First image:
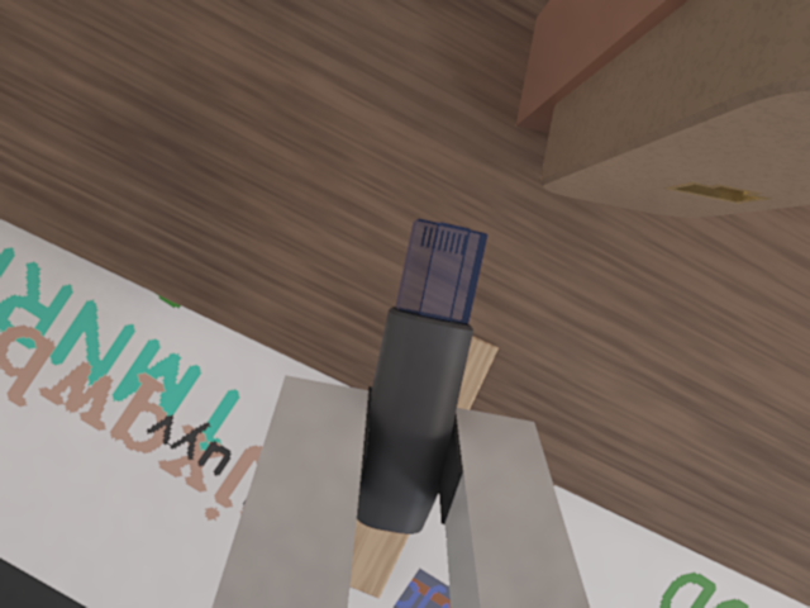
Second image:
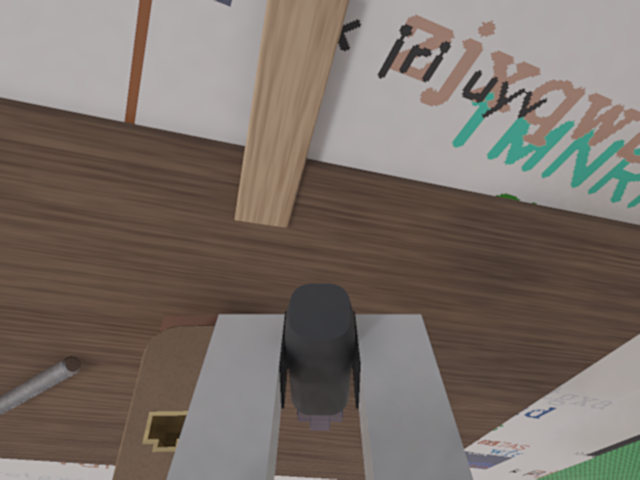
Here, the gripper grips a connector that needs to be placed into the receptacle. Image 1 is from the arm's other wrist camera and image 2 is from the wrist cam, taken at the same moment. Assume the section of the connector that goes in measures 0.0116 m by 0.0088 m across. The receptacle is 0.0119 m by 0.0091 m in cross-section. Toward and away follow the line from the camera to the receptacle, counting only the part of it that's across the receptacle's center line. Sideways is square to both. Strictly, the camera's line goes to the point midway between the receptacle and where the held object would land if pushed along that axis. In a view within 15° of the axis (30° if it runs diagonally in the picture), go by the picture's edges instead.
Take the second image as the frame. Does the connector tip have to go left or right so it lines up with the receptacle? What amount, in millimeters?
left, 39.1 mm
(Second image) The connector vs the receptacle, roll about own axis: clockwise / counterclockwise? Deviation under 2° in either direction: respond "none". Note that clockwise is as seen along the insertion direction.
none
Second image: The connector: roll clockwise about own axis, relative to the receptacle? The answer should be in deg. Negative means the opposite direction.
1
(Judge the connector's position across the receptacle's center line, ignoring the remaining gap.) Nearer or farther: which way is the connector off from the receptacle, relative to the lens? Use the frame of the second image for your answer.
Nearer
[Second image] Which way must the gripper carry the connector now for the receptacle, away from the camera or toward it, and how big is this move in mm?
Away from the camera, 20.6 mm.
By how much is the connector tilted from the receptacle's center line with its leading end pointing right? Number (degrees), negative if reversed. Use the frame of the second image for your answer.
-1
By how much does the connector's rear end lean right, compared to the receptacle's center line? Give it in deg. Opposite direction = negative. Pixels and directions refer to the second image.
1
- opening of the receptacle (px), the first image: (716, 193)
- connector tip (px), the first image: (449, 226)
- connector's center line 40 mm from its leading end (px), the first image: (399, 461)
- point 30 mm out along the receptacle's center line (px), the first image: (679, 364)
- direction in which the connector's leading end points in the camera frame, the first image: [0.21, -0.98, -0.06]
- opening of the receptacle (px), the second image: (170, 427)
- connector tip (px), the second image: (319, 410)
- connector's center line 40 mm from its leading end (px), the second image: (319, 334)
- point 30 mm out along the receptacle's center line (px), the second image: (138, 383)
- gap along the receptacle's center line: 14.2 mm
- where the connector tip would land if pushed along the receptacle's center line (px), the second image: (321, 428)
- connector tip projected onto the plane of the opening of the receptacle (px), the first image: (466, 139)
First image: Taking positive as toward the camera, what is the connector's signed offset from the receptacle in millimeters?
+16.1 mm
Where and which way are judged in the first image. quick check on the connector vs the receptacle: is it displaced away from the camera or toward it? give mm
toward the camera, 16.1 mm
